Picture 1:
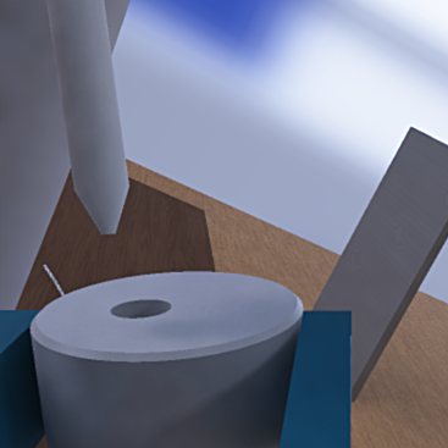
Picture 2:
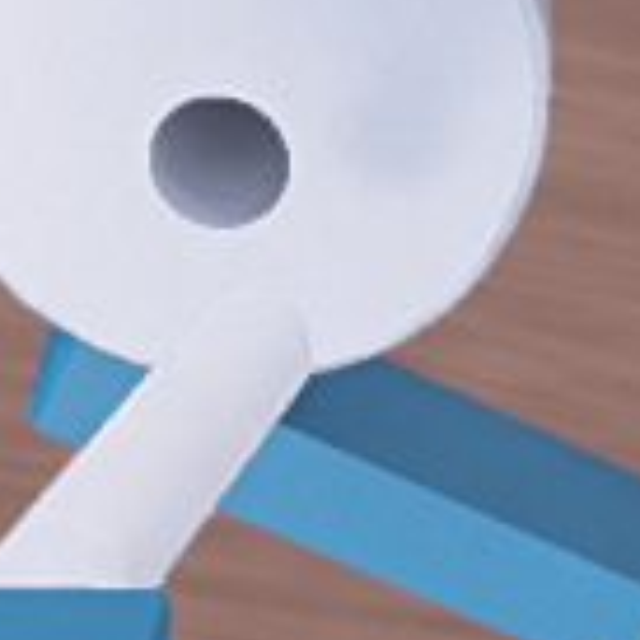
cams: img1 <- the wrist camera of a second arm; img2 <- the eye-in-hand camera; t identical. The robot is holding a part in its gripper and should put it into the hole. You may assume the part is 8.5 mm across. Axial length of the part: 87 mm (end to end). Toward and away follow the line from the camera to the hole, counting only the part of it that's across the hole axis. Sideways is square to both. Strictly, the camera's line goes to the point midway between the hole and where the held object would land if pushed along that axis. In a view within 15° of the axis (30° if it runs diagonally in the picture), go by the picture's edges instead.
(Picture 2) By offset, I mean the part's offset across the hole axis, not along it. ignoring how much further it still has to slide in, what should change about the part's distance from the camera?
make it closer
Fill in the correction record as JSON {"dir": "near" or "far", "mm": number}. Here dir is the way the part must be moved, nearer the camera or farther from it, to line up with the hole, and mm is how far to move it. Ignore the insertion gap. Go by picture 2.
{"dir": "near", "mm": 3}
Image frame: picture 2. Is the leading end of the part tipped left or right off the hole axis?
Right
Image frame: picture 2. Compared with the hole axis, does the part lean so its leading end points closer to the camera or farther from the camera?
Closer
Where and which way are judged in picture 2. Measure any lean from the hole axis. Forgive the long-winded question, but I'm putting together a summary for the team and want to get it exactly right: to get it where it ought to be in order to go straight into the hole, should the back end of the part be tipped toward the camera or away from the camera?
Toward
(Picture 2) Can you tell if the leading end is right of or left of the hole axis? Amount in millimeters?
Right, 8 mm
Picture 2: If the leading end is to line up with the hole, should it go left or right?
Left
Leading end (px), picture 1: (108, 234)
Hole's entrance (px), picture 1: (141, 308)
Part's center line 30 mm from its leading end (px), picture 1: (82, 49)
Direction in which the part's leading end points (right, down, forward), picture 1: [0.09, 0.99, 0.12]
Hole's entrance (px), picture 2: (219, 162)
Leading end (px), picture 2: (285, 307)
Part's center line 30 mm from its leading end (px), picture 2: (141, 489)
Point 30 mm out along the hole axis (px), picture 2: (166, 313)
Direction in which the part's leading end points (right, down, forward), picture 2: [0.19, -0.43, 0.88]
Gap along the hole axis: 16 mm
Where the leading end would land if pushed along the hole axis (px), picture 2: (305, 229)
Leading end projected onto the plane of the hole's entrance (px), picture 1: (117, 323)
